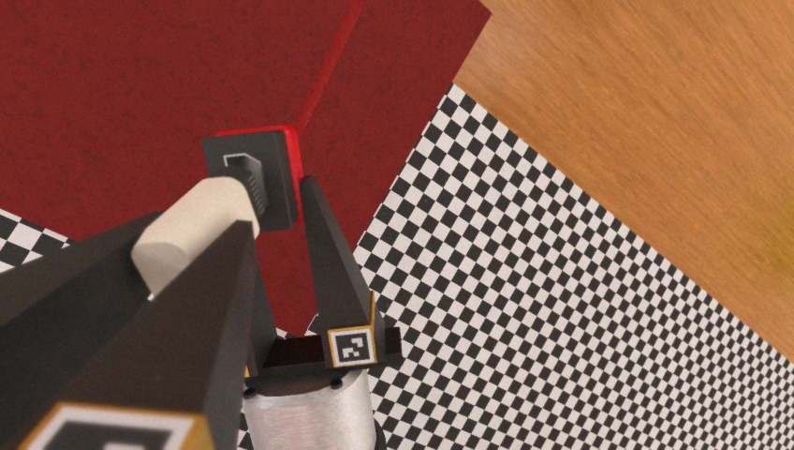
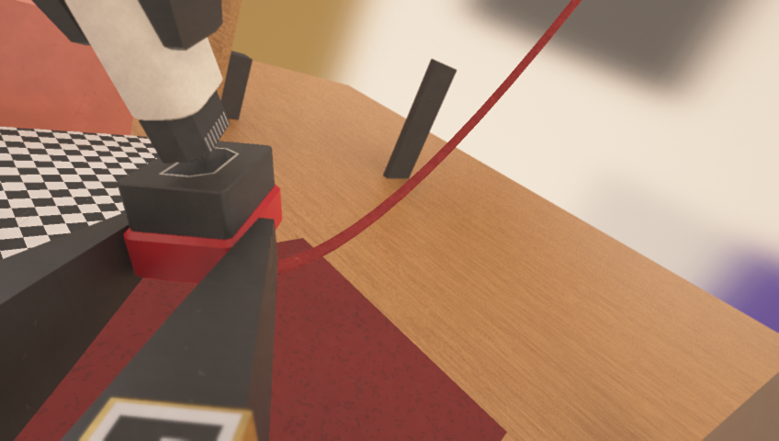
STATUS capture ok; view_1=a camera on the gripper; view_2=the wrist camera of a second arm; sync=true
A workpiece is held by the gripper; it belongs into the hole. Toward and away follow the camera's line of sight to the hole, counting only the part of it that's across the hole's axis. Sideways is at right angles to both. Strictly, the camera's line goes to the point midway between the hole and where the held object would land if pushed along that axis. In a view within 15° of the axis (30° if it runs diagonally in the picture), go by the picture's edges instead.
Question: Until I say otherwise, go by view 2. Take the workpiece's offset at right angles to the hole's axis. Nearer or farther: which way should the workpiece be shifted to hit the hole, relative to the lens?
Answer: Farther

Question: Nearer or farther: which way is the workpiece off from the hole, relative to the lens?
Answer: Nearer

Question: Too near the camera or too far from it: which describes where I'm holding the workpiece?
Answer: Too near the camera.

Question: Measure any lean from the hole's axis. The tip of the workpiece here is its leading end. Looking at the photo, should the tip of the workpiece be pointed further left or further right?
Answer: It should be pointed further left.

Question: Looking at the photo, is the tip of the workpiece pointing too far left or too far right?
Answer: It's pointing too far right.

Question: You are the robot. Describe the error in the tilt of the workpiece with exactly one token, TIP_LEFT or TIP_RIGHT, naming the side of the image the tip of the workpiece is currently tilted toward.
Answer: TIP_RIGHT

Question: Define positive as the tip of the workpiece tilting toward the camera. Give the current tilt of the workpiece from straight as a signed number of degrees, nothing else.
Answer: -11

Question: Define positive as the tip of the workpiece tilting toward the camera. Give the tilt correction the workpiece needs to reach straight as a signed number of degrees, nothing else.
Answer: 11
